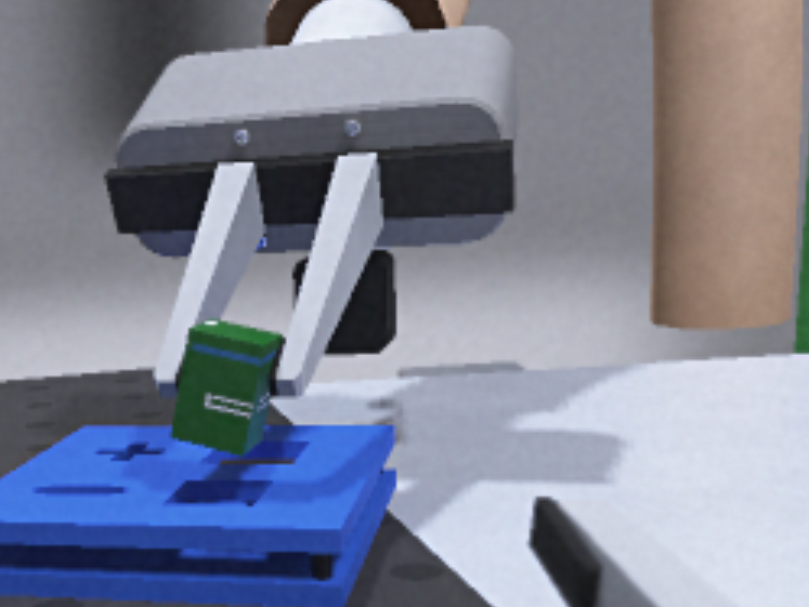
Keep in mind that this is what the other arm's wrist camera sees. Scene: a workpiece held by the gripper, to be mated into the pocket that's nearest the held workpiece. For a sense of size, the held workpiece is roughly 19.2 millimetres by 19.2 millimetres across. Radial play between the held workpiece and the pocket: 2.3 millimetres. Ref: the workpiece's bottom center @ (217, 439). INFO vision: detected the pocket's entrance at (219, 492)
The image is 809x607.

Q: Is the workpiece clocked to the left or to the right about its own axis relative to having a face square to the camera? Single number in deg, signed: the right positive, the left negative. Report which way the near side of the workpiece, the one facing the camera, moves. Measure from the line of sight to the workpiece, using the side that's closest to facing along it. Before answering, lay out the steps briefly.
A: Across its bottom, its midline runs from (181, 430) to (253, 448)
Square to the camera, that would run from (180, 432) to (254, 445)
So it's rolled about 14° to the left
=> -14
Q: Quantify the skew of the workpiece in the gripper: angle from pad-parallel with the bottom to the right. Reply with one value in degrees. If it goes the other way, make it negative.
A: -14
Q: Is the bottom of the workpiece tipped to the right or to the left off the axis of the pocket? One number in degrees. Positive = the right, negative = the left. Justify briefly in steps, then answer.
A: Bottom at (217, 439)
20 mm back along its center line: (231, 363)
If it were straight, that would be at (212, 361)
The difference has a component of 18.2 px to the right
At about 4.01 px/mm, that's 18.2 / 4.01 = 4.5 mm
Its upper end leans asin(4.5 / 20) = 13° that way, so its bottom points to the left
=> -13
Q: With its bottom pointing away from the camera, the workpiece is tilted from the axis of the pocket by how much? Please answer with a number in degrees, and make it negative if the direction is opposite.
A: 3
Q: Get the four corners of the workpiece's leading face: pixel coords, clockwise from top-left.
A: (169, 438), (192, 422), (262, 439), (243, 456)
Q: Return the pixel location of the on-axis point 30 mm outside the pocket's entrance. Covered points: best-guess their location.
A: (212, 376)
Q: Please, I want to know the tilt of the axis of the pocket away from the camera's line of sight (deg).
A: 75
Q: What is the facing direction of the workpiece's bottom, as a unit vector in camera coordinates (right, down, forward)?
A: [-0.16, 0.93, 0.33]
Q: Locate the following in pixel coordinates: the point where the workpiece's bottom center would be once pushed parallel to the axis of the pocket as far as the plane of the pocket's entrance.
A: (220, 491)
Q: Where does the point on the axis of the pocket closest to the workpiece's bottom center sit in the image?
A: (216, 440)
